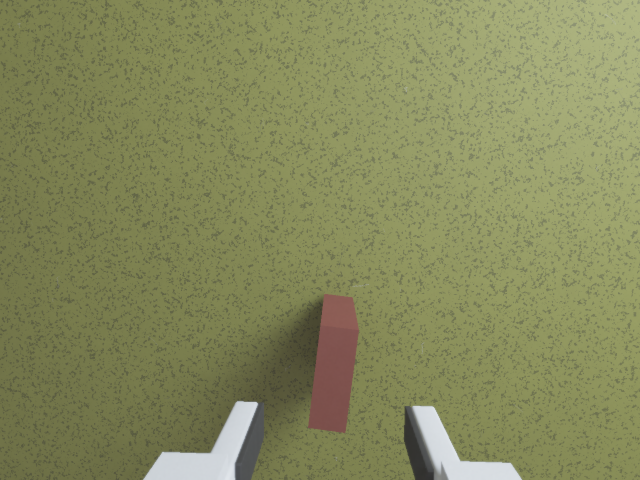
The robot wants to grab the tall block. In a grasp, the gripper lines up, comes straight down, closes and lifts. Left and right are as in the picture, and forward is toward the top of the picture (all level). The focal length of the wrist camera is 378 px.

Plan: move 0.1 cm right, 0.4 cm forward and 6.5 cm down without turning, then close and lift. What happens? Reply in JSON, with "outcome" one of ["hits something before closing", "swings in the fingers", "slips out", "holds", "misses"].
{"outcome": "holds"}

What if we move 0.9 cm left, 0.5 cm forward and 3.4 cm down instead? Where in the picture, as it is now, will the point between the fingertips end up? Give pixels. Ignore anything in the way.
(315, 371)

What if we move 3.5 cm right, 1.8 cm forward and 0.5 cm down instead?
(421, 373)
